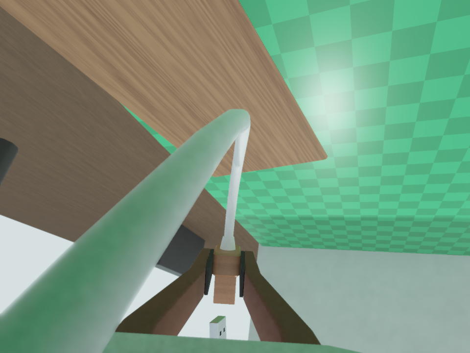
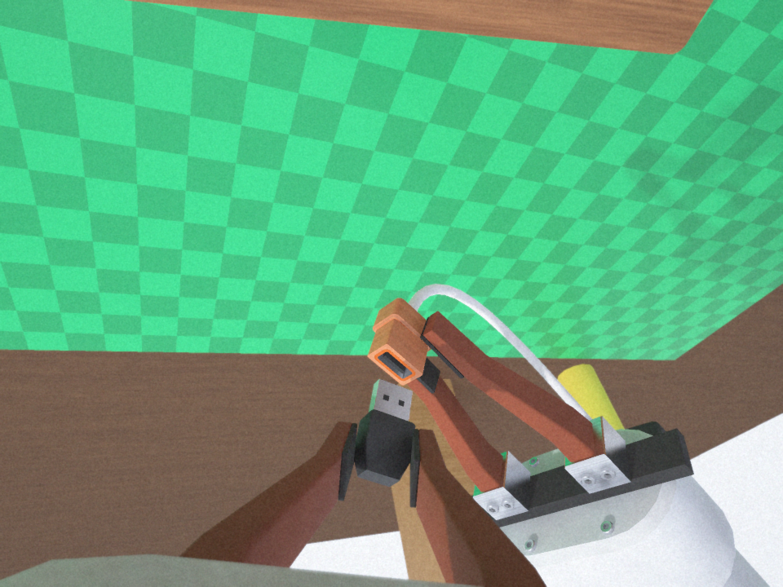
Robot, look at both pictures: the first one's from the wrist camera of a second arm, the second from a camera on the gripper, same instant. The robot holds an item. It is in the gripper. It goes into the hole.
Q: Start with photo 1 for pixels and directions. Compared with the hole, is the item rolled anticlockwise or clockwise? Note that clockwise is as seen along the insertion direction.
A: anticlockwise
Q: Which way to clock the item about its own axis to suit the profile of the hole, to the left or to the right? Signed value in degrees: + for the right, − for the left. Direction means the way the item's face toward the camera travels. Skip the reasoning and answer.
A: 17
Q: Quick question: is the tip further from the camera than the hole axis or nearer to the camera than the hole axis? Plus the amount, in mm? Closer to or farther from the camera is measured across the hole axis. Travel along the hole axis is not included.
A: further, 0.2 mm
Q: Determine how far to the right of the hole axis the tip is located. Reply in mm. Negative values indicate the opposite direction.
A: -2.7
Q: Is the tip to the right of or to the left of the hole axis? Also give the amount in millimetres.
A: left, 2.7 mm
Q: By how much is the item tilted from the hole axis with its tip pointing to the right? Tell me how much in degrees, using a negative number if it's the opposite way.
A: -6
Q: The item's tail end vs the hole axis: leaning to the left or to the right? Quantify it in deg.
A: right, 6°
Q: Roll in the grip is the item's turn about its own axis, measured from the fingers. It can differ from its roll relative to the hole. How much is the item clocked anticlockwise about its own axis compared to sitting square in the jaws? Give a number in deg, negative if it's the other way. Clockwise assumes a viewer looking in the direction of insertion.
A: -23
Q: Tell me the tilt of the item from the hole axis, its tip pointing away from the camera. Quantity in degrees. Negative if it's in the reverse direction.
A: 10
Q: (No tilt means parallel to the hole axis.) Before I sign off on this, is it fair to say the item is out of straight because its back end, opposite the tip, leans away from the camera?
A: No
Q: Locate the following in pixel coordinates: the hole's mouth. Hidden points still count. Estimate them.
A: (224, 296)
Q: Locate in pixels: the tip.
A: (217, 319)
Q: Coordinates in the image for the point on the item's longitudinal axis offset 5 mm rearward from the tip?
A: (218, 329)
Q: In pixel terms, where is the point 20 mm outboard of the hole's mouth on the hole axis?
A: (222, 336)
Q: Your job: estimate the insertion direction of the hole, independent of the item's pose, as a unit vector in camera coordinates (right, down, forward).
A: [0.06, -1.00, 0.03]
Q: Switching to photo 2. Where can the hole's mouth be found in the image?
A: (395, 365)
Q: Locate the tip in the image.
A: (393, 387)
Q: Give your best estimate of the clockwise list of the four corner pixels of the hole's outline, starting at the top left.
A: (376, 357), (387, 351), (413, 373), (402, 379)
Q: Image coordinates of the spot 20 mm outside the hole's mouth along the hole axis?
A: (382, 411)
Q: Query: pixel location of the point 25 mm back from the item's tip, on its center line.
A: (380, 463)
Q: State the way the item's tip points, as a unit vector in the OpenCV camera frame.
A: [0.14, -0.75, 0.65]
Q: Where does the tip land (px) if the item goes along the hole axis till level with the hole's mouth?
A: (400, 362)
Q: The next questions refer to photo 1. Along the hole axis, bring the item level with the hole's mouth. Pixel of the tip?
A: (219, 296)
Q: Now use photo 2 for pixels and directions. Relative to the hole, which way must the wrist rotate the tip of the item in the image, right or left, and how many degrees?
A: Right, 5 degrees
